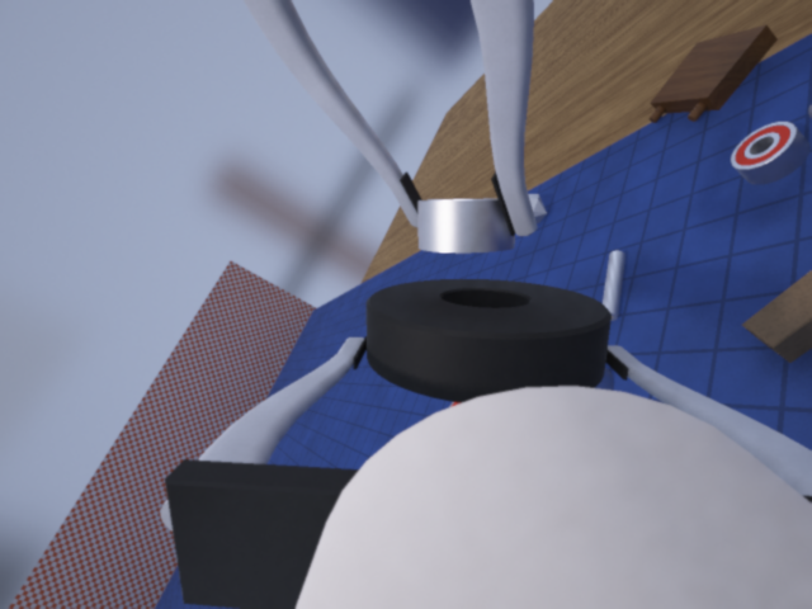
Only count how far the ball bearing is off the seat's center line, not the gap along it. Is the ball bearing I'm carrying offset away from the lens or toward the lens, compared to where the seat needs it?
It's offset toward the lens.

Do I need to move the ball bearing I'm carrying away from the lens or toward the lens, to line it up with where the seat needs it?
I need to move it away from the lens.

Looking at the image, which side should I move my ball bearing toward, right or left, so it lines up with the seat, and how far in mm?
Right, 7.6 mm

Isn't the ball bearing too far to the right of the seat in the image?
No
